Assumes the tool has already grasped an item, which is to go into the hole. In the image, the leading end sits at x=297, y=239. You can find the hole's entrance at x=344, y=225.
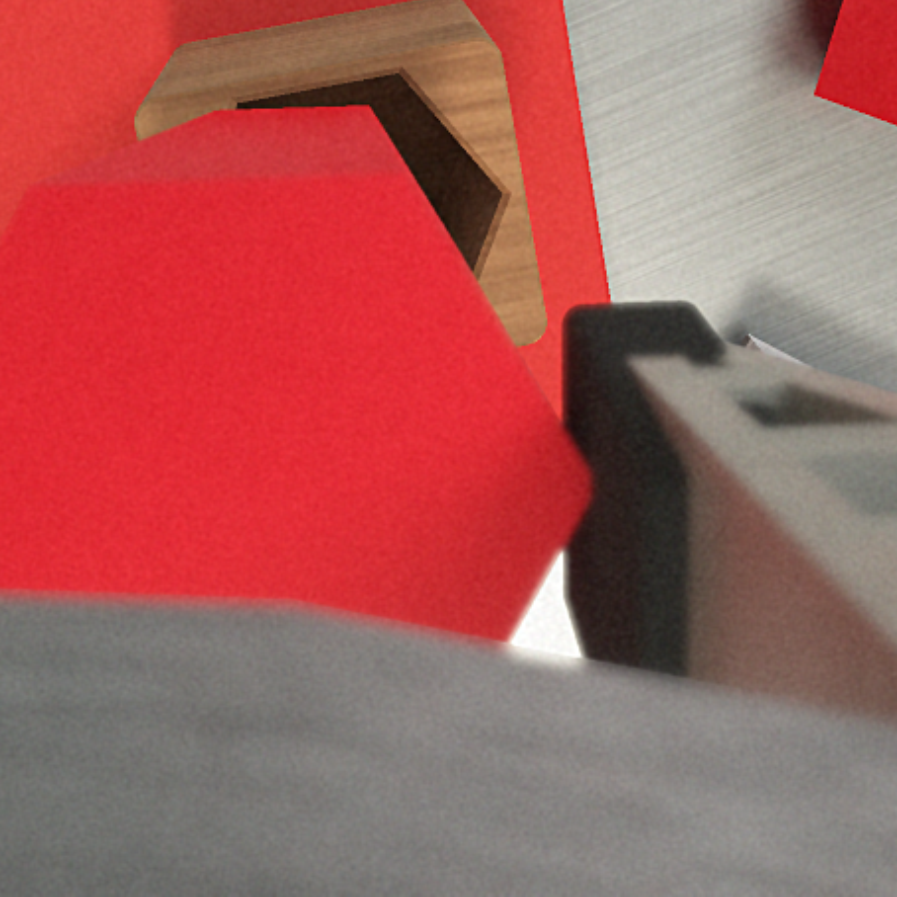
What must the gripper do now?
Tilt the item's tail end 9° toward the bottom of the picture, pivoting on its leading end. Twist it 9° anticlockwise, as seen from its tail end. Move the item 6.4 mm to the right. Then push it straight in.
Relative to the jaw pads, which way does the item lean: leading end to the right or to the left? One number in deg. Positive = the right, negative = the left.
0
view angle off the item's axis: 7°
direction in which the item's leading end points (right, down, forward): [-0.03, -0.05, 1.00]
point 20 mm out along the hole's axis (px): x=346, y=265
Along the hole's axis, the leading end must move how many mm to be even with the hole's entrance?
Unclear from nearly end-on: about 6 to 29 mm. A look from the side would help.
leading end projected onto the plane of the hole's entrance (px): x=298, y=214
